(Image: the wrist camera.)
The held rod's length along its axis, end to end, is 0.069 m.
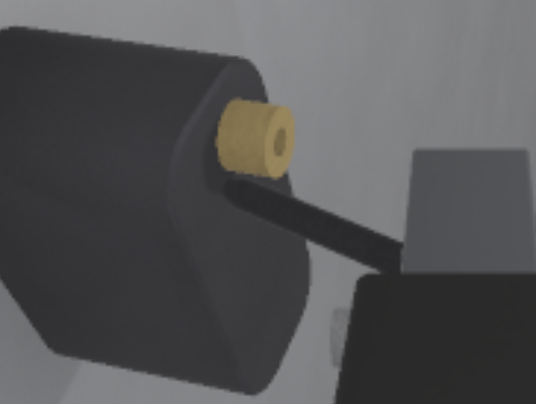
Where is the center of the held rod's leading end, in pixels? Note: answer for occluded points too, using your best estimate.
(229, 188)

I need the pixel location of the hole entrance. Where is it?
(280, 142)

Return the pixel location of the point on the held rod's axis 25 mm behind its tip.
(378, 251)

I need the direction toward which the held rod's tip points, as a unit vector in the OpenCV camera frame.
[-0.87, -0.36, 0.33]

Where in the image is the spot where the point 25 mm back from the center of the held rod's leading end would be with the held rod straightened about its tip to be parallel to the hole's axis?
(399, 216)

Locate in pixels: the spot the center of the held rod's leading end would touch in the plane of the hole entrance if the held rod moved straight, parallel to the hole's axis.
(205, 184)

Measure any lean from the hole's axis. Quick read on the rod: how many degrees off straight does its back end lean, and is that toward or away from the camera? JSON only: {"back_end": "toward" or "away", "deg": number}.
{"back_end": "toward", "deg": 10}

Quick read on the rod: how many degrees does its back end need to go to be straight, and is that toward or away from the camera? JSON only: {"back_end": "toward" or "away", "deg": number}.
{"back_end": "away", "deg": 10}

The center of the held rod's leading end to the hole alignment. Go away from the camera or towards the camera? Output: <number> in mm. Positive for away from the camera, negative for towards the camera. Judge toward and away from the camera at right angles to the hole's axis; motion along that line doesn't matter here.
23.5

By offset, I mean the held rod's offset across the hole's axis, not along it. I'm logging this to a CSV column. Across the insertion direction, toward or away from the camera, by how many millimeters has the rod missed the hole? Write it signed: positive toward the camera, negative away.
23.5

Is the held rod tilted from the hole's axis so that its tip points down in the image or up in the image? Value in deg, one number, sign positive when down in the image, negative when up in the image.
-11

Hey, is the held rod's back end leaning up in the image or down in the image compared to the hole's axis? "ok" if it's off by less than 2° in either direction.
down
